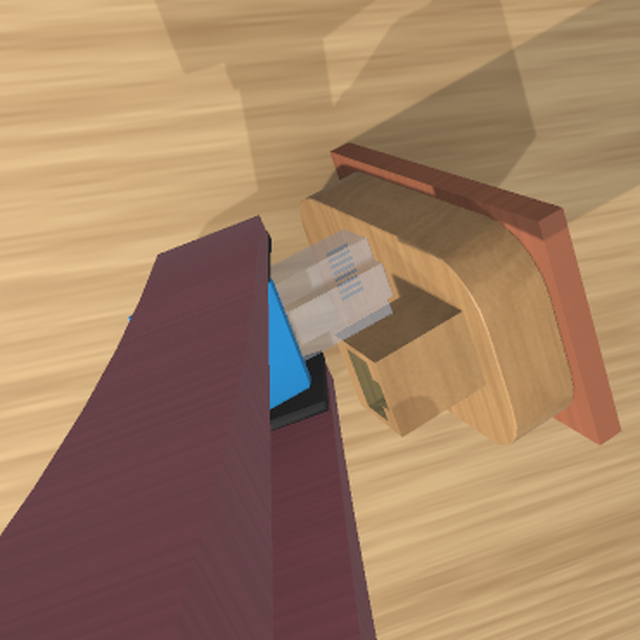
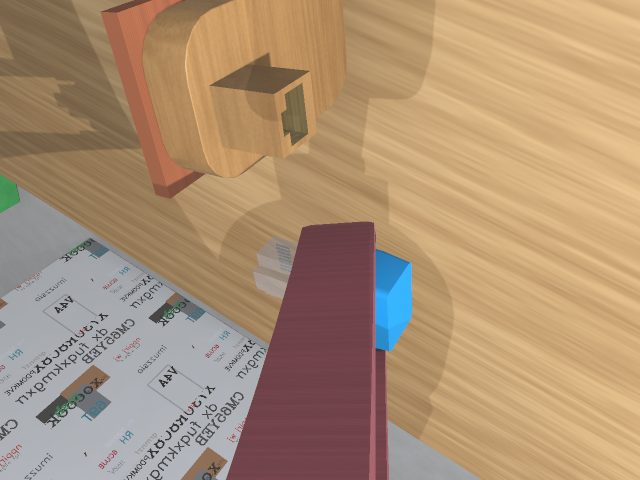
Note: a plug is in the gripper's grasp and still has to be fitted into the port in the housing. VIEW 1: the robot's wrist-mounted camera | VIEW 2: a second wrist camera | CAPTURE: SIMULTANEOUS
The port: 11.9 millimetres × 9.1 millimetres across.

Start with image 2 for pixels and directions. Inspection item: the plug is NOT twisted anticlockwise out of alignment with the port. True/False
False
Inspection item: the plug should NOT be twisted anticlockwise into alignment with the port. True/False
True
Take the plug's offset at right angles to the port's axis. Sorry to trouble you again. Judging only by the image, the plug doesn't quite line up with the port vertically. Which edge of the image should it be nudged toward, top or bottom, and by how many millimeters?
Top, 33 mm
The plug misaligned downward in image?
Yes
